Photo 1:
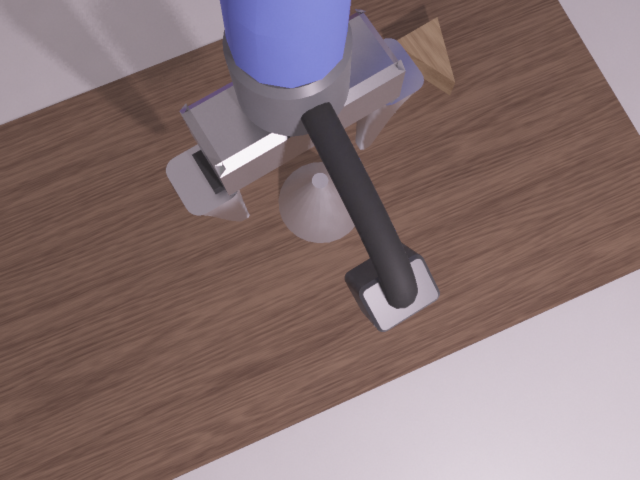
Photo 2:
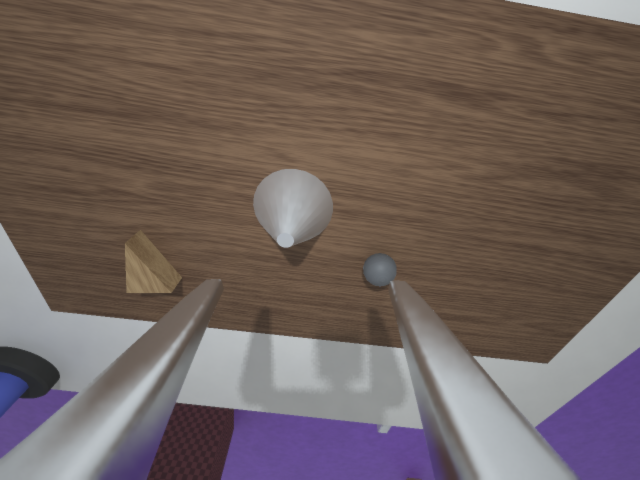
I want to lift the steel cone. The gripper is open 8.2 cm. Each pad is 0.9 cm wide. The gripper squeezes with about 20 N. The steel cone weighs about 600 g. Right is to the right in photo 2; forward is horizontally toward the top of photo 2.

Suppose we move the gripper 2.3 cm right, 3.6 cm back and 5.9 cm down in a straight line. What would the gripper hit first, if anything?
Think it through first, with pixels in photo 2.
Path of the gripper's tip: [305, 285] to [342, 268]
Height above the table: 10.9 cm to 5.0 cm
Nothing is in the way.
Answer: Nothing
